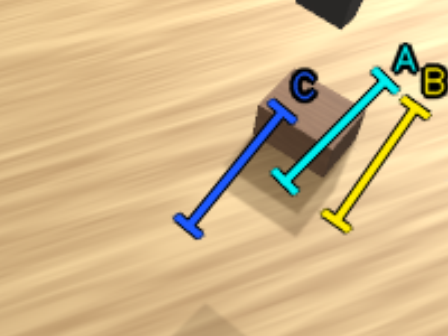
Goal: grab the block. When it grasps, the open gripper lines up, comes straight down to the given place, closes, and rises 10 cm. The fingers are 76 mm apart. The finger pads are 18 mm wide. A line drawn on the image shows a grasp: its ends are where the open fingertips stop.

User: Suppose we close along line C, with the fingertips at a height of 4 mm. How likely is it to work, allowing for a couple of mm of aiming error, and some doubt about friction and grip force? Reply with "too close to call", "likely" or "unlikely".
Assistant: unlikely
